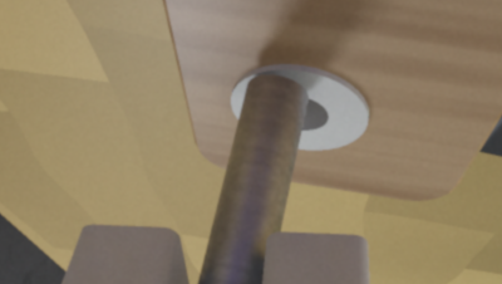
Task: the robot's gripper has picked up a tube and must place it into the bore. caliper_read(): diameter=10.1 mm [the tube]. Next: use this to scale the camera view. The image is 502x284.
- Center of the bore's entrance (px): (298,113)
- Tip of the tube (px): (277,93)
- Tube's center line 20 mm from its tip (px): (251,206)
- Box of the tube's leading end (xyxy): [246, 74, 308, 110]
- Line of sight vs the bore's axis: 57°
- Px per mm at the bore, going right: 5.8
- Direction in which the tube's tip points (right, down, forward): [0.19, -0.93, 0.33]
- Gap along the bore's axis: 2 mm
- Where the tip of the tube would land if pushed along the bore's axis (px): (279,82)
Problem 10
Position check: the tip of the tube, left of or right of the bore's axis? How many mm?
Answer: 4 mm left
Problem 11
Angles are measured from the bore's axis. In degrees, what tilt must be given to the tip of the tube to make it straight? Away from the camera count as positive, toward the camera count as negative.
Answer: +3°
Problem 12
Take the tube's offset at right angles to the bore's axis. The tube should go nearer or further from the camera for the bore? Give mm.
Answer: Further, 8 mm.
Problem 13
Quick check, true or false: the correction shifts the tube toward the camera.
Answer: False
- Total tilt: 3°
